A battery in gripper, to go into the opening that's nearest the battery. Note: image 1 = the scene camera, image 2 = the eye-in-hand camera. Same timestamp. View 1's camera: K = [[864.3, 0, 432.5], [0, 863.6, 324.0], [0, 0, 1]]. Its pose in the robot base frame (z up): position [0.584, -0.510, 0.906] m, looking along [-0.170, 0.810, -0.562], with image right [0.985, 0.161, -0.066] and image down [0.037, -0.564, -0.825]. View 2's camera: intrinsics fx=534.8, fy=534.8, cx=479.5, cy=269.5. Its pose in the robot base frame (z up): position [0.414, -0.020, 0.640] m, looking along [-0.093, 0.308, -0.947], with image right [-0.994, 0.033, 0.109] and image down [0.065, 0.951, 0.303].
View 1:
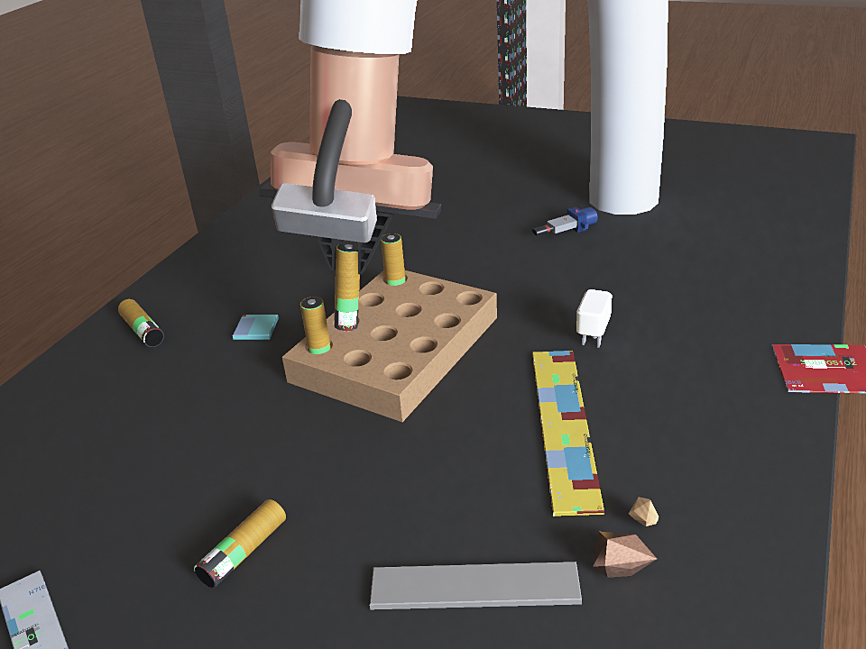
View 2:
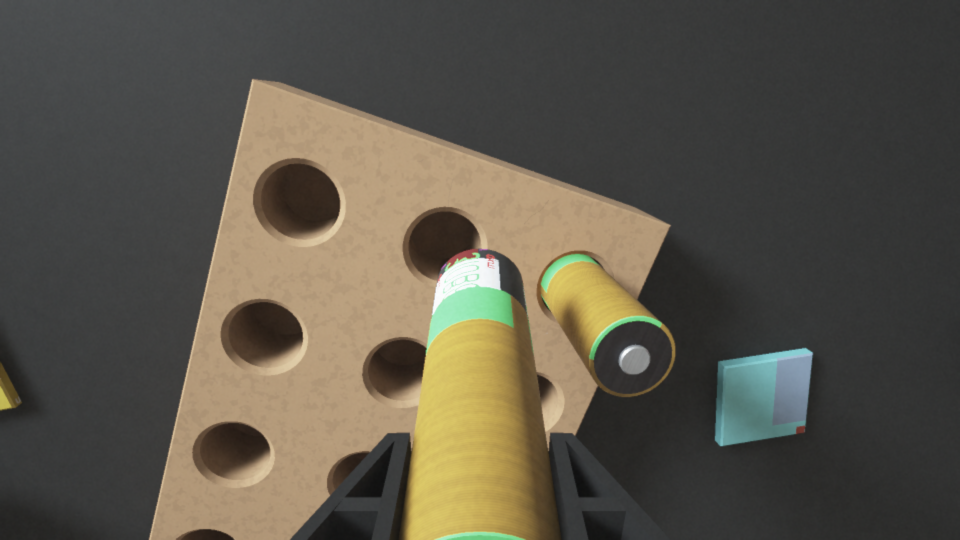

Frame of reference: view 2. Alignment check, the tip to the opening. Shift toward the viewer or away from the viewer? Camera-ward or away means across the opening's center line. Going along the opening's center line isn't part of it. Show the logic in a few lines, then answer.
View 2: tip at (479, 286), opening at (445, 248)
View 1: tip at (345, 326), opening at (357, 358)
Let g be the gap along the axis, d the offset away from view 2's camera, and s the offset to the right in view 2
s ≈ 5.6 mm
In view 2 it looks 9.2 mm out along the axis: 0.27 g + 0.96 d - 0.07 s = 9.2
In view 1 it looks 25.6 mm out along the axis: 0.81 g + 0.58 d + 0.07 s = 25.6
Solving: g = 30.0 mm, d = 1.6 mm
Final answer: toward
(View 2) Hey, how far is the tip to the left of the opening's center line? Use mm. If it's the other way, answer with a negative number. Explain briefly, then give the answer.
Tip at (479, 286), opening at (445, 248)
Gap along the axis ≈ 29.9 mm
Pushed straight in, it lands at (467, 249)
Its miss has a component of 21.4 px to the right
Scale that way ≈ 3.79 px/mm
Offset = 21.4 / 3.79 = 5.6 mm
Final answer: -5.6
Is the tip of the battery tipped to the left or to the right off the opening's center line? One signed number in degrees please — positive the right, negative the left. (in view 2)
+8
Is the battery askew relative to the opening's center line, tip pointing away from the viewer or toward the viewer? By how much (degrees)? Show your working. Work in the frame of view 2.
If it were straight, the battery would be seen about 21° from end-on
It's seen about 29° from end-on
Its rear end leans 29 - 21 = 8° away from the viewer, so its tip points toward the viewer
Final answer: 8° toward
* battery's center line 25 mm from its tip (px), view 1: (346, 296)
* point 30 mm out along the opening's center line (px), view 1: (353, 326)
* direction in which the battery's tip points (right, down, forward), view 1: [-0.07, 0.90, 0.44]
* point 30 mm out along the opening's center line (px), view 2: (452, 286)
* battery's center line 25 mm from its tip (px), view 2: (479, 358)
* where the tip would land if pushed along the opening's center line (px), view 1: (350, 357)
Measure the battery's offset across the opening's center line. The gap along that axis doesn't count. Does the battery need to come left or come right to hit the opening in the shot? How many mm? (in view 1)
Right, 5.4 mm
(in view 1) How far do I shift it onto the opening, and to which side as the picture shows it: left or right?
5.4 mm to the right
